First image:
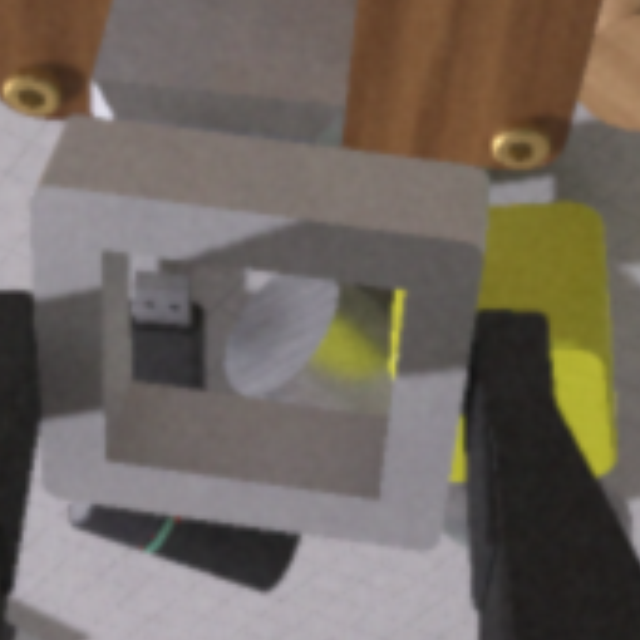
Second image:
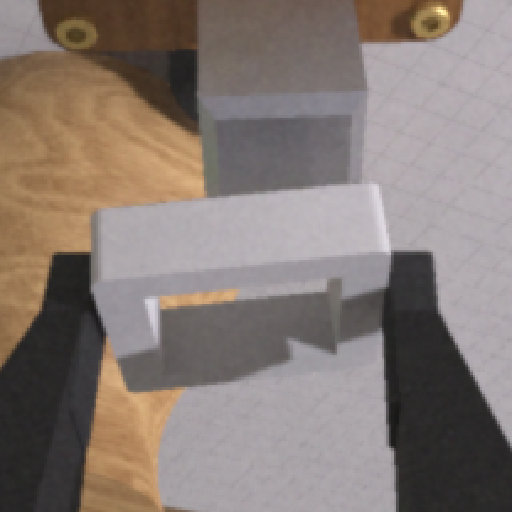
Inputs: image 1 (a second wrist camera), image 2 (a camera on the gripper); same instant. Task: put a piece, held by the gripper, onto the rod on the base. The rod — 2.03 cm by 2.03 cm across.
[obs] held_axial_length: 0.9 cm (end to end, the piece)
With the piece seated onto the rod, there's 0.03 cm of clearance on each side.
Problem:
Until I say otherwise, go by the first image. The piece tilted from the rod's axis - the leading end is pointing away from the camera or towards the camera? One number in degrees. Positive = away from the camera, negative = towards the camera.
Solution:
10
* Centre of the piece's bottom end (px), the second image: [241, 260]
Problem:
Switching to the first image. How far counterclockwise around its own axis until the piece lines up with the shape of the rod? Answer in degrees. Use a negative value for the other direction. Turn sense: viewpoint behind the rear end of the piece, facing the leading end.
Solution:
-1
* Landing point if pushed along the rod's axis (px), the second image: [238, 180]
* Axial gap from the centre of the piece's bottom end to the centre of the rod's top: 12.6 mm
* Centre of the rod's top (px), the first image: [212, 195]
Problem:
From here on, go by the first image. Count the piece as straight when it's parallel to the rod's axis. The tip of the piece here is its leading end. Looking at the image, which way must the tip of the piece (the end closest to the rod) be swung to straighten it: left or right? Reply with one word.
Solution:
left
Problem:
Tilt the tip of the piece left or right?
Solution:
Left
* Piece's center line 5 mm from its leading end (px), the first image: [255, 345]
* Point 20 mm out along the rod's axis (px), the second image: [293, 295]
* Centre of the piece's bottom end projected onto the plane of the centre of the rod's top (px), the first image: [282, 178]
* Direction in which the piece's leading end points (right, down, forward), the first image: [0.12, -0.56, 0.82]
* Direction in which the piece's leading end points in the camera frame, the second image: [-0.12, -0.81, 0.57]
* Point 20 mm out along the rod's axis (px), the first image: [177, 395]
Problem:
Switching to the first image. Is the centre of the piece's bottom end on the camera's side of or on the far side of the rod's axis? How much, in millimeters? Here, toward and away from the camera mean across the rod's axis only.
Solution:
3.4 mm to the camera's side
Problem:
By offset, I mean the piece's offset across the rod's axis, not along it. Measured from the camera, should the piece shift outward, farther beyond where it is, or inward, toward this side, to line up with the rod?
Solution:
Outward
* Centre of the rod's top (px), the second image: [283, 163]
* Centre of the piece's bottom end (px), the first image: [265, 300]
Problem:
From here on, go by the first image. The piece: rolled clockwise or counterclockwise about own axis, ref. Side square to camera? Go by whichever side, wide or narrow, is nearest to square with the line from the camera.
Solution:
Counterclockwise
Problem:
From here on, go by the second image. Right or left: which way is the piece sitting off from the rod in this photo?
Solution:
left
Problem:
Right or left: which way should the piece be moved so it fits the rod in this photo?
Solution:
right
